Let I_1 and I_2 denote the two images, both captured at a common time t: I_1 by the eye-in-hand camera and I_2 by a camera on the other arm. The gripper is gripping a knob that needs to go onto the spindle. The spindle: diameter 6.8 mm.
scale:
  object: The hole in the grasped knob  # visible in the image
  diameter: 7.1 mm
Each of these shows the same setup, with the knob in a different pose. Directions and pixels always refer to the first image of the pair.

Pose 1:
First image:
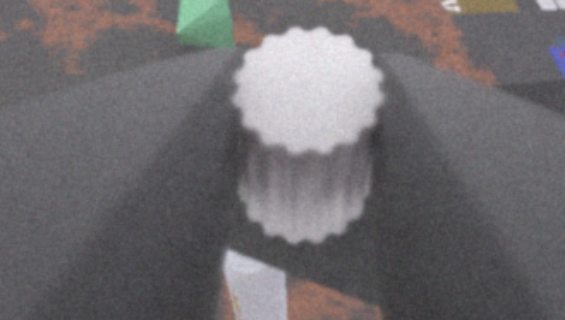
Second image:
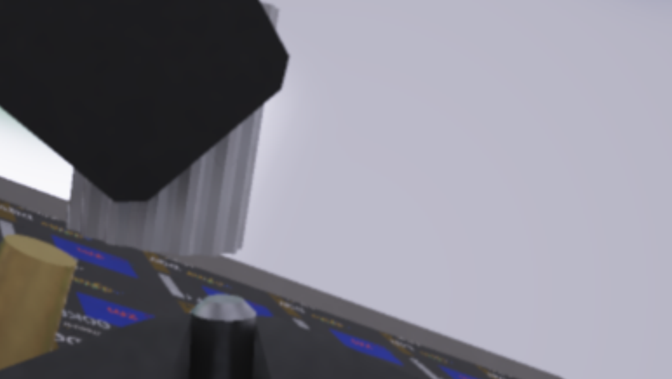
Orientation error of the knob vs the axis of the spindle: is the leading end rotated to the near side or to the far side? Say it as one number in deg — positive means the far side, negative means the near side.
-5.6

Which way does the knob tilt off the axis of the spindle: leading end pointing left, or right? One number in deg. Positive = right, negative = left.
-1.6

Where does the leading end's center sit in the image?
[304, 183]

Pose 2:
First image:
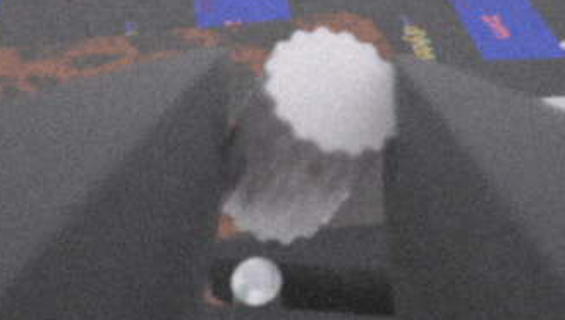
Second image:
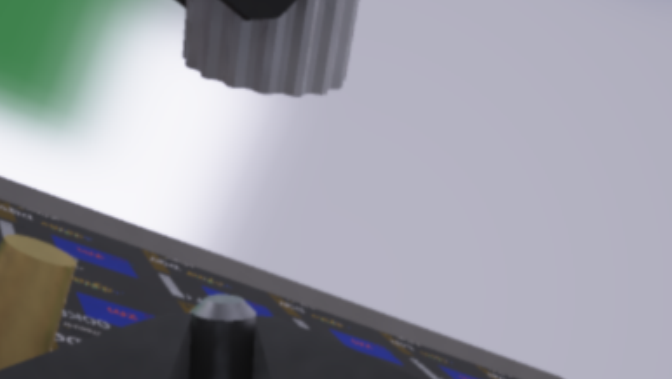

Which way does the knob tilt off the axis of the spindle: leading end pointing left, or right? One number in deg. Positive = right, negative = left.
-18.1

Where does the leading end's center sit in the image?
[274, 182]

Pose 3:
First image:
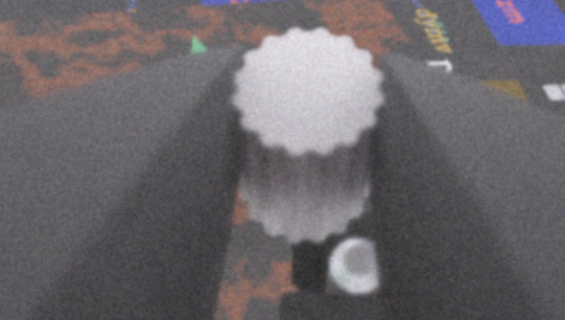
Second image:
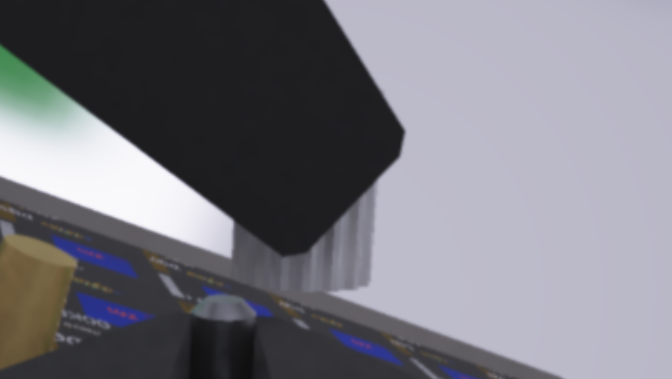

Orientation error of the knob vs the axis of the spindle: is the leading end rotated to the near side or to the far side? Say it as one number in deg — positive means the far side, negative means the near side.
0.4

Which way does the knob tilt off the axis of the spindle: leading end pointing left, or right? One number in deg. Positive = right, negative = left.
1.8

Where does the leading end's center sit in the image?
[305, 182]

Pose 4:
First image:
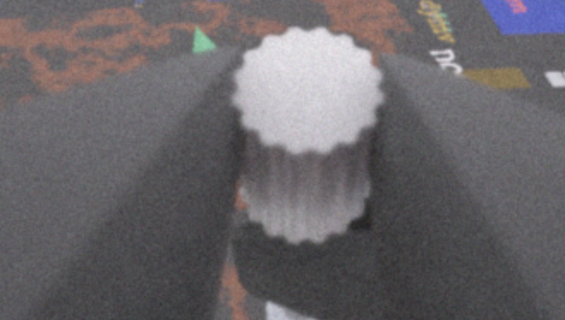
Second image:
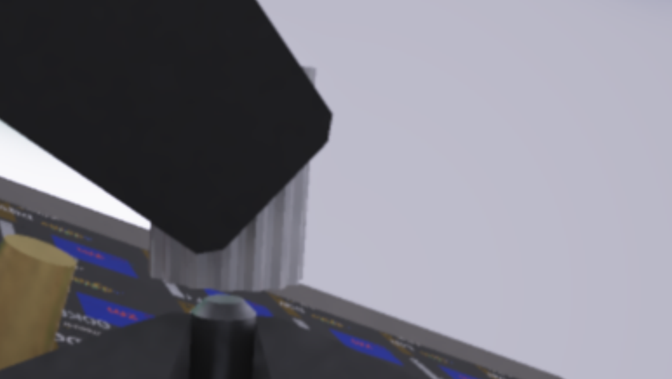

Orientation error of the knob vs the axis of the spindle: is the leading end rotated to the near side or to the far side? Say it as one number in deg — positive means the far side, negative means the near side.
0.0

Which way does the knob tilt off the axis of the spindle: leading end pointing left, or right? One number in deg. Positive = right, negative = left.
0.3

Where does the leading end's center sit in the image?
[305, 183]

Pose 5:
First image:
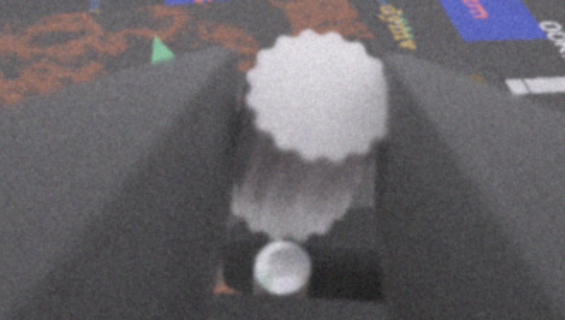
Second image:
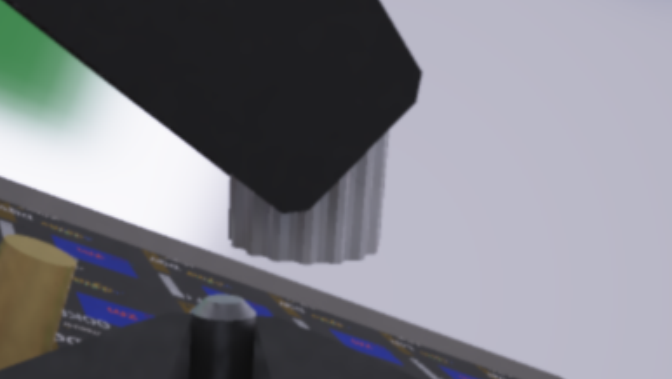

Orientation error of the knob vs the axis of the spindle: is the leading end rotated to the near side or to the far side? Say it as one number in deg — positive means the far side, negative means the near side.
1.4

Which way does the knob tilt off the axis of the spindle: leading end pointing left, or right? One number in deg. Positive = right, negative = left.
-6.6

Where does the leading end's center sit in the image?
[288, 180]

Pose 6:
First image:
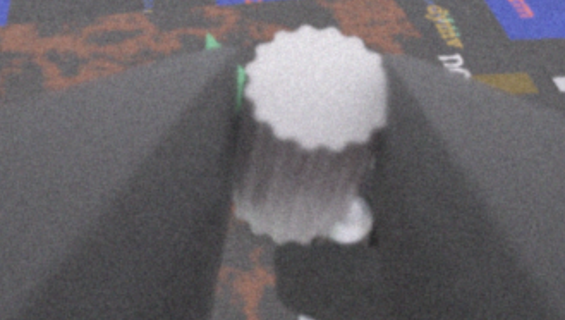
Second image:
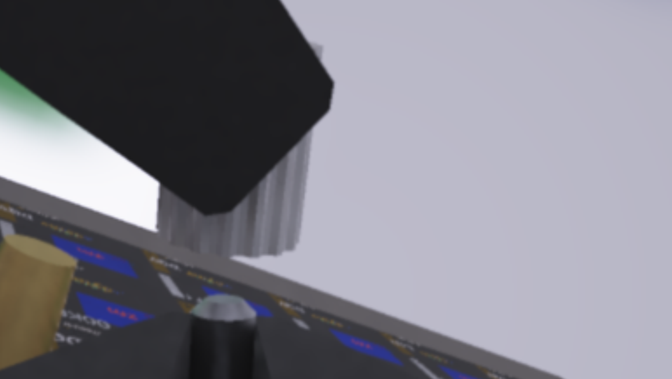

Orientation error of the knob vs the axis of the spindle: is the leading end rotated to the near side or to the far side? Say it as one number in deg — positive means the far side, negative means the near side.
-2.0

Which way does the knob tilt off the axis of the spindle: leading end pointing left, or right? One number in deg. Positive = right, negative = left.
-7.4

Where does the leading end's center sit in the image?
[292, 184]
